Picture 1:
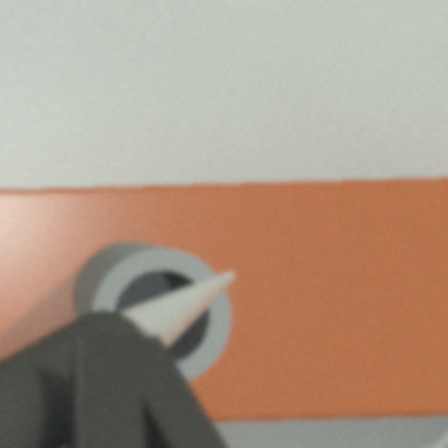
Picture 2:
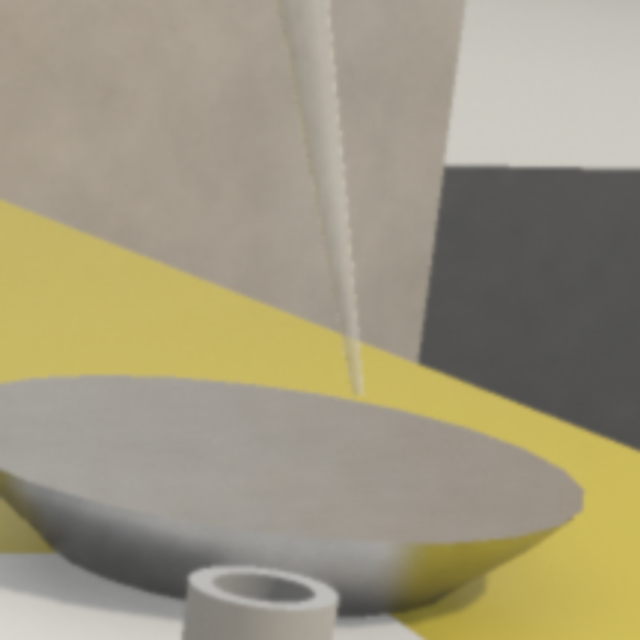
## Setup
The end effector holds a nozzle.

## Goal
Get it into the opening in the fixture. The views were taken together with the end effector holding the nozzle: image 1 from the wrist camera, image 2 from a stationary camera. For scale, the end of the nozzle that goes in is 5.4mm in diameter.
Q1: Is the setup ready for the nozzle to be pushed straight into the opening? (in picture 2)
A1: Not yet. Tilt the nozzle's tail end 16° right and 13° closer to the camera, pivoting on its tip. Shift the nozzle 6.7 mm left. Then slide it straight in.
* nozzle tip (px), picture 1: (229, 277)
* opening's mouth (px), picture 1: (161, 317)
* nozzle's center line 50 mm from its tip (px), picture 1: (80, 373)
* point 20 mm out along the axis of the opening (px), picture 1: (181, 329)
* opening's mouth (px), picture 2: (263, 587)
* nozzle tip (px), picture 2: (358, 394)
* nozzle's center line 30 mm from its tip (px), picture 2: (315, 90)
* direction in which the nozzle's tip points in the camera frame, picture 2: [0.14, 0.98, -0.13]
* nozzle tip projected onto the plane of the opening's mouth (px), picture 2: (331, 599)
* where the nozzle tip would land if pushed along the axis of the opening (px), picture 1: (204, 270)
